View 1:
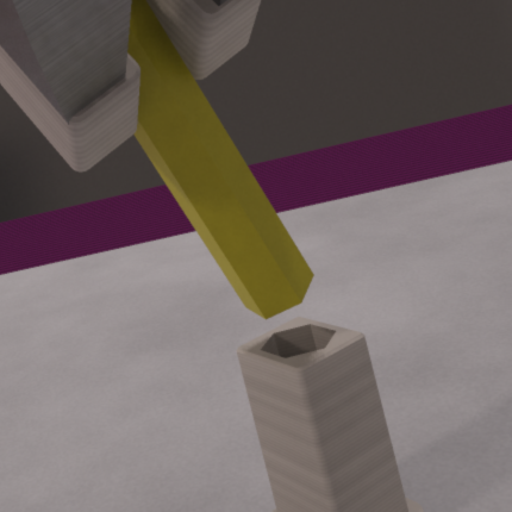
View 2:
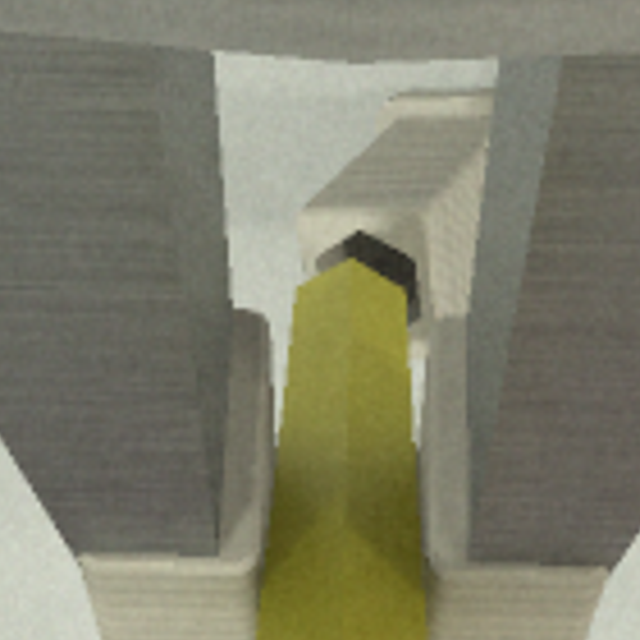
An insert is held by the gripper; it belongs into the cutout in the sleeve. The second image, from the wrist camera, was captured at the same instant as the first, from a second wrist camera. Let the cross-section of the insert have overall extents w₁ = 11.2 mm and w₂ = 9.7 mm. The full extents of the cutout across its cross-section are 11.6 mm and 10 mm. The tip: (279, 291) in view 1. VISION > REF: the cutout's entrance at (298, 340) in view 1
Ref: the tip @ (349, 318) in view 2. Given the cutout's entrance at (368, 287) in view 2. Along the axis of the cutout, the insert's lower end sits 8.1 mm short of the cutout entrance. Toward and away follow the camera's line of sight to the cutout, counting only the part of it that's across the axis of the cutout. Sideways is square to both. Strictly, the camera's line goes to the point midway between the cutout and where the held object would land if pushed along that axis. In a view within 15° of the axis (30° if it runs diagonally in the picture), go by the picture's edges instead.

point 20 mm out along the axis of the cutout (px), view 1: (265, 209)
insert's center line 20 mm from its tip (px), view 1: (211, 183)
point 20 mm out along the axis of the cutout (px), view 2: (283, 382)
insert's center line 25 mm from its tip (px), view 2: (346, 432)
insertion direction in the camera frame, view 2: [0.37, -0.52, 0.77]
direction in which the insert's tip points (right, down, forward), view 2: [0.01, -0.47, 0.89]
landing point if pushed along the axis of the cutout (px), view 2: (381, 282)
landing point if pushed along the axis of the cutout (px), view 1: (293, 345)

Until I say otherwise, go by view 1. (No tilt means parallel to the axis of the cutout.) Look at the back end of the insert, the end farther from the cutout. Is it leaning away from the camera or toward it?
Toward it

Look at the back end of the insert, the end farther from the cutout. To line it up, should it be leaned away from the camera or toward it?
Away

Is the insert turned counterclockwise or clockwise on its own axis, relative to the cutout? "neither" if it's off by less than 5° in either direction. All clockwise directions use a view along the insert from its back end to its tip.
clockwise

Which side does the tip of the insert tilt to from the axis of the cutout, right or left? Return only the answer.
right

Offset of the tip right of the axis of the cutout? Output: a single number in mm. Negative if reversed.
-0.9

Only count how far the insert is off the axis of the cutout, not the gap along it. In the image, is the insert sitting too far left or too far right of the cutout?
Left

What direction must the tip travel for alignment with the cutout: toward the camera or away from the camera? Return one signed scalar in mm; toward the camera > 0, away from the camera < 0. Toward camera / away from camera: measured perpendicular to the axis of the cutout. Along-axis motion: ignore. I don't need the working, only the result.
-1.3

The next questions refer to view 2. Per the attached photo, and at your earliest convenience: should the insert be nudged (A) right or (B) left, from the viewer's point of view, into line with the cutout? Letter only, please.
B

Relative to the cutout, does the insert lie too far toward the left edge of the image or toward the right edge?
It lies too far toward the right edge.
